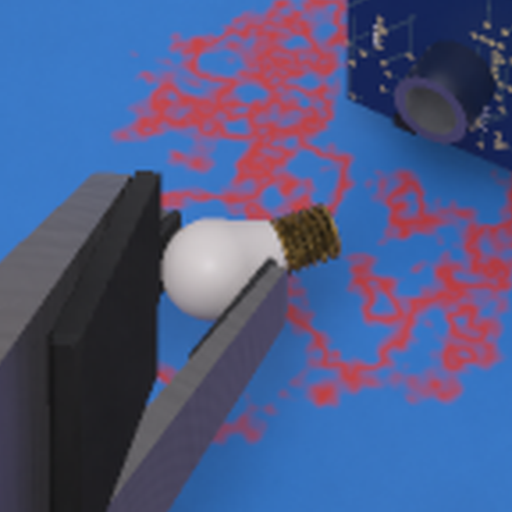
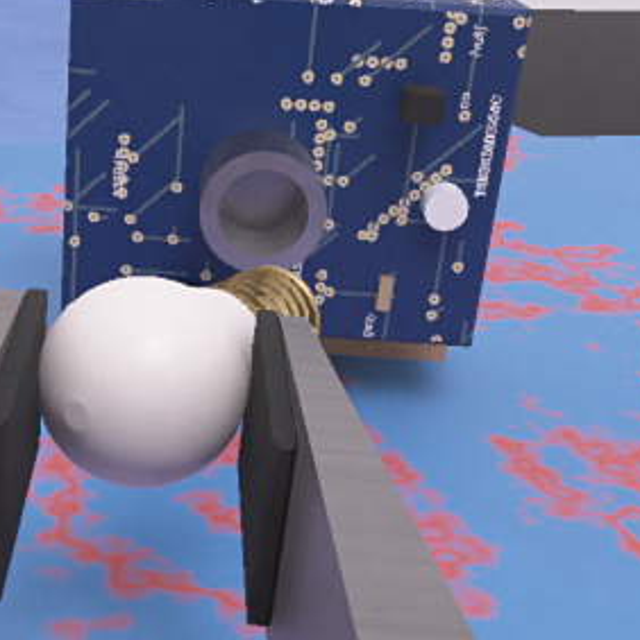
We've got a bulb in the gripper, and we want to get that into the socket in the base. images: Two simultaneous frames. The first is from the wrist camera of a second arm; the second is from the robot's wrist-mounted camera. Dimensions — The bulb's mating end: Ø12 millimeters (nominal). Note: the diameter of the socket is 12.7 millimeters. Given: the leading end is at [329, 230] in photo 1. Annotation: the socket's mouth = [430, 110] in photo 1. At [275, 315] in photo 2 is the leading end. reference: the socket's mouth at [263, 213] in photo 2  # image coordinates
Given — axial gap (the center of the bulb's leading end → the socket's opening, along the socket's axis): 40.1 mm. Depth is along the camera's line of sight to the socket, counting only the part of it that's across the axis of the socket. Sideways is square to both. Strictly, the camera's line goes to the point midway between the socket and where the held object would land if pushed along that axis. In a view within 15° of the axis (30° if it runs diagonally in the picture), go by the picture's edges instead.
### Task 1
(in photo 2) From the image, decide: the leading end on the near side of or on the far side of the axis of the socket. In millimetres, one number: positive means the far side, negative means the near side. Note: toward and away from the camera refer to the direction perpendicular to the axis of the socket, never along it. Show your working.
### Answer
Photo 2: leading end at [275, 315], socket at [263, 213]
Photo 1: leading end at [329, 230], socket at [430, 110]
Let g be the gap along the axis, d the offset away from photo 2's camera, and s the offset to the right in photo 2
s ≈ -0.4 mm
In photo 2 it looks 11.2 mm out along the axis: 0.3 g + 0.95 d = 11.2
In photo 1 it looks 31.0 mm out along the axis: 0.78 g + 0.5 d - 0.38 s = 31.0
Solving: g = 40.1 mm, d = -0.9 mm
Final answer: -0.9
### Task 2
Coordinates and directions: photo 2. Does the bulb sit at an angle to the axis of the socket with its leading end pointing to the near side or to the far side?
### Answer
Far side
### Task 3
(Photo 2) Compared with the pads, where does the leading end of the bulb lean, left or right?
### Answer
Right
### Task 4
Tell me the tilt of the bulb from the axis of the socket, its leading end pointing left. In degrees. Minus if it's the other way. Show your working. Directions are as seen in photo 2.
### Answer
Leading end at [275, 315]
30 mm back along its center line: [109, 399]
If it were straight, that would be at [294, 442]
The difference has a component of 178.5 px left
At about 11.08 px/mm, that's 178.5 / 11.08 = 16.1 mm
Its back end leans asin(16.1 / 30) = 32° that way, so its leading end points right
Final answer: -32
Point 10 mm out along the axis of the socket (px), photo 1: [407, 139]
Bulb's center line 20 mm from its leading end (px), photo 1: [237, 261]
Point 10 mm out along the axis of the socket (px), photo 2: [266, 236]
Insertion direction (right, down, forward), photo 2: [0.03, -0.41, 0.91]
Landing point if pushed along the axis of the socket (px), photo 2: [259, 208]
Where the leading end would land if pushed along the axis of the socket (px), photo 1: [427, 107]
